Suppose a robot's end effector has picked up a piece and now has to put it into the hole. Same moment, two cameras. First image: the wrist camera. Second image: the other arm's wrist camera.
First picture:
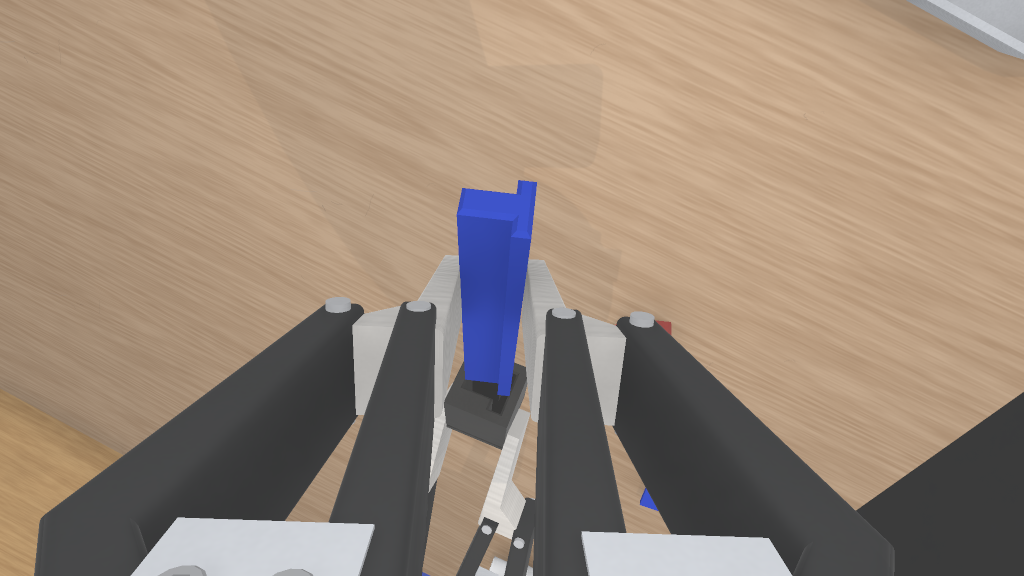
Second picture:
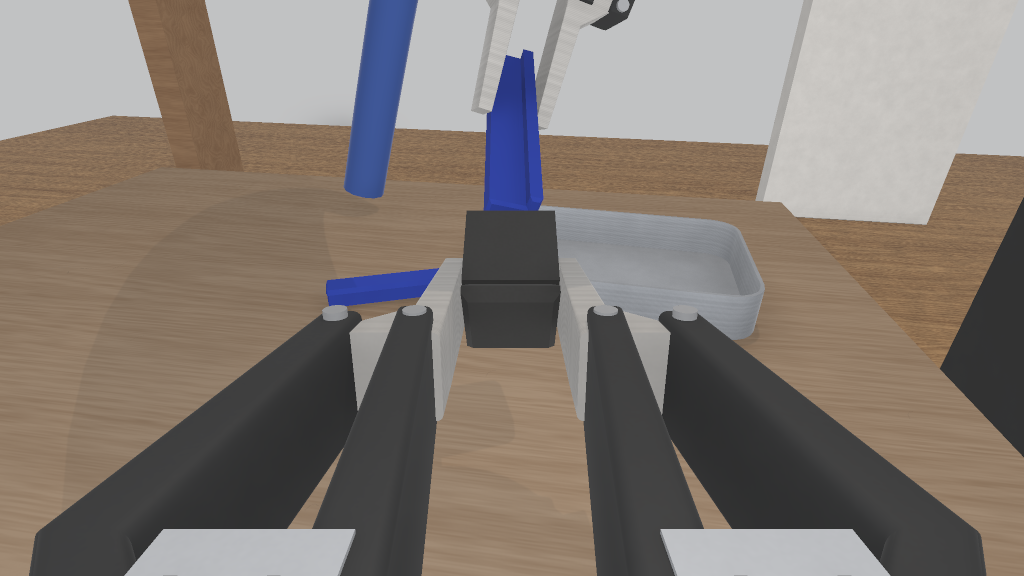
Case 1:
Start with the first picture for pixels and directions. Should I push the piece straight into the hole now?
Not yet. Turn the piece 16 degrees clockwise, as seen from its rear end. Then push it straight in.
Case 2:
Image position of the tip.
(489, 373)
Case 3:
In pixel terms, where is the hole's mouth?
(488, 385)
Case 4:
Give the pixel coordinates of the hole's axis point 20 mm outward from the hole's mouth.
(489, 364)
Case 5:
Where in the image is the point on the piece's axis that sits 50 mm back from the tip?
(492, 304)
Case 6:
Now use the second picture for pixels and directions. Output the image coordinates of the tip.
(511, 214)
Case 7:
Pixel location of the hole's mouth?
(510, 241)
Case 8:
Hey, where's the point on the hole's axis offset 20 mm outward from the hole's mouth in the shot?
(510, 197)
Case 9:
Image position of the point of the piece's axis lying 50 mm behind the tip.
(509, 123)
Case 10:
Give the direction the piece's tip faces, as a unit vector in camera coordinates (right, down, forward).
[0.01, 0.79, -0.62]
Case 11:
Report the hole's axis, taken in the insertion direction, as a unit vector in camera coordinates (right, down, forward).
[0.00, 0.79, -0.62]
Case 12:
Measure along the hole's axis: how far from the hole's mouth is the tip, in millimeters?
12 mm
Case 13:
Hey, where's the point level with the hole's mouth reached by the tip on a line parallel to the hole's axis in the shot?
(511, 240)
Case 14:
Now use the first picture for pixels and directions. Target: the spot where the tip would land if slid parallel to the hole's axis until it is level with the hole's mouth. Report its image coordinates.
(488, 385)
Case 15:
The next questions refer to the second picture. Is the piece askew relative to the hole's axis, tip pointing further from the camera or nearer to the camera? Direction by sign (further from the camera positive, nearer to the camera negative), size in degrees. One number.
0
